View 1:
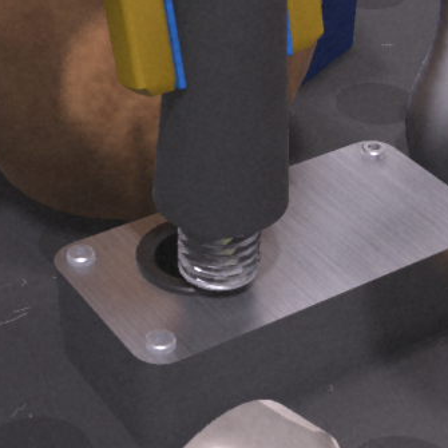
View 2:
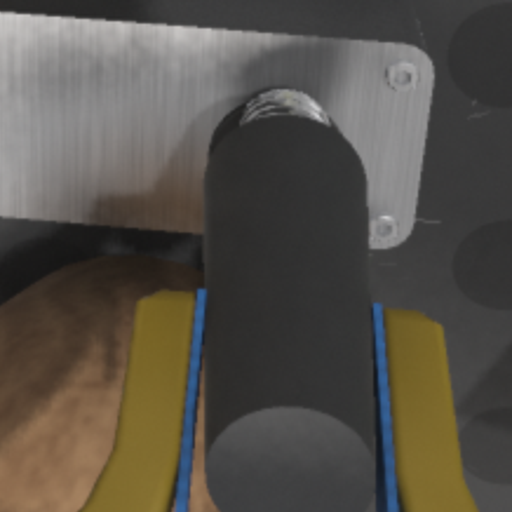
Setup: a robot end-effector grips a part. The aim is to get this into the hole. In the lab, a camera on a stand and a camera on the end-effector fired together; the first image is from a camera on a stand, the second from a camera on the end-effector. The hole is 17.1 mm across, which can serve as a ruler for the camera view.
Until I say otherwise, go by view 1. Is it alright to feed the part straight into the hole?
Not yet. Swing the part's tail end 2° away from the camera, pivoting on its tip. Move the part 4.0 mm left and 7.0 mm away from the camera. Then push it straight in.
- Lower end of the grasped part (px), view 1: (218, 265)
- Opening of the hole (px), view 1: (197, 251)
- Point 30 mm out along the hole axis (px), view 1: (197, 116)
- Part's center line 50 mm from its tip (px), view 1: (227, 26)
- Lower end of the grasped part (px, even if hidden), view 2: (283, 129)
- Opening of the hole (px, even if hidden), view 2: (277, 163)
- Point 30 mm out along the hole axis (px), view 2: (277, 292)
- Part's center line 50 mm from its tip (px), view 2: (288, 362)
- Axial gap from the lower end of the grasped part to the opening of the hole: 1.7 mm
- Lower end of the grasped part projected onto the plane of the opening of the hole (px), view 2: (283, 123)
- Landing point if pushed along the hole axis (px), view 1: (217, 273)
